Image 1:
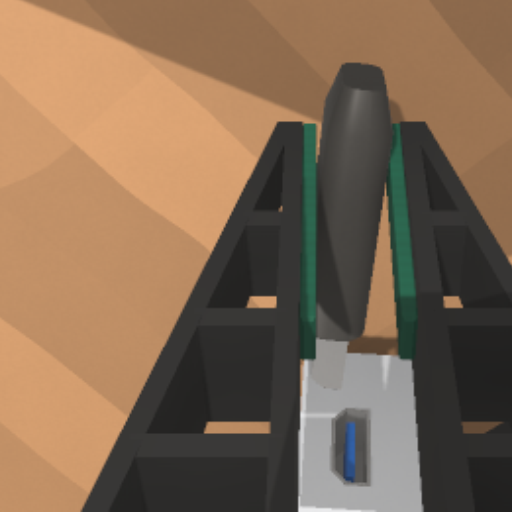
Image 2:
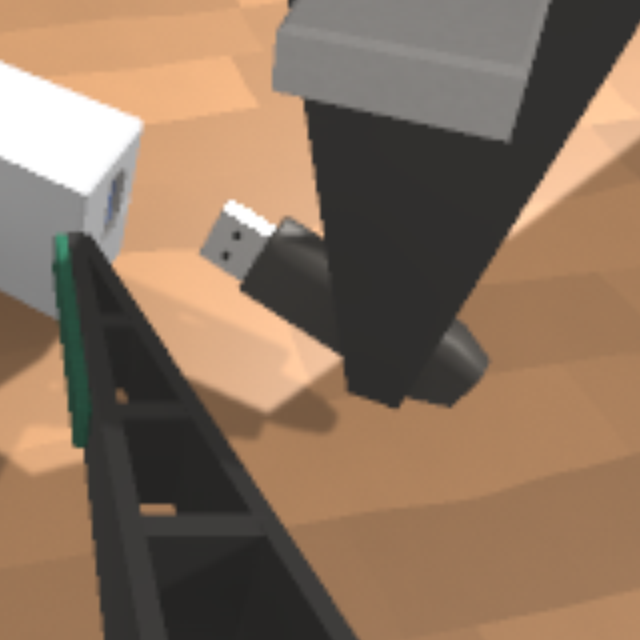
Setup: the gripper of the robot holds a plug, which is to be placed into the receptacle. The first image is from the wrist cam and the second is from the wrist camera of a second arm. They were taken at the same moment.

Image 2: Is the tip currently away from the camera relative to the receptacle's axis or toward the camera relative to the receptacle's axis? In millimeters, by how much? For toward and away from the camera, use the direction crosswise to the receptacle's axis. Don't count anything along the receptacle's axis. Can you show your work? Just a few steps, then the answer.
Image 2: tip at [215, 224], receptacle at [114, 202]
Image 1: tip at [325, 361], receptacle at [350, 445]
Let g be the gap along the axis, d the offset away from image 2's camera, and s the offset downward in image 2
s ≈ -3.8 mm
In image 2 it looks 17.5 mm out along the axis: 0.97 g + 0.25 d = 17.5
In image 1 it looks -5.1 mm across the axis (right is positive): -0.73 d + 0.69 s = -5.1
Solving: g = 17.2 mm, d = 3.4 mm
So: 3.4 mm away
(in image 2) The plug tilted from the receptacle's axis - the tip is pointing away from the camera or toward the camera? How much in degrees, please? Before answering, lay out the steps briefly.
If it were straight, the plug would be seen about 81° from end-on
It's seen about 86° from end-on
Its rear end leans 86 - 81 = 5° away from the camera, so its tip points toward the camera
So: 5° toward
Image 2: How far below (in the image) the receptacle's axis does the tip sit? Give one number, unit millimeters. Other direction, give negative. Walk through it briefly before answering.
Tip at [215, 224], receptacle at [114, 202]
Gap along the axis ≈ 17.2 mm
Pushed straight in, it lands at [127, 185]
Its miss has a component of 20.8 px up in the image
Scale that way ≈ 5.53 px/mm
Offset = 20.8 / 5.53 = 3.8 mm
So: -3.8
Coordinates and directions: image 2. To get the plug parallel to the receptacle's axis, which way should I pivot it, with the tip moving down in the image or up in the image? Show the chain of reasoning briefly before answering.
Tip at [215, 224]
30 mm back along its center line: [373, 323]
If it were straight, that would be at [387, 300]
The difference has a component of 26.7 px down in the image
At about 6.08 px/mm, that's 26.7 / 6.08 = 4.4 mm
Its rear end leans asin(4.4 / 30) = 8° that way, so its tip points up in the image
So: down
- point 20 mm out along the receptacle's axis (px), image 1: [359, 349]
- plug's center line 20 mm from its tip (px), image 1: [340, 245]
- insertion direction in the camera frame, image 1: [-0.06, 0.89, 0.44]
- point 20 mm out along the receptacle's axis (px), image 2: [218, 249]
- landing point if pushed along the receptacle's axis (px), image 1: [318, 443]
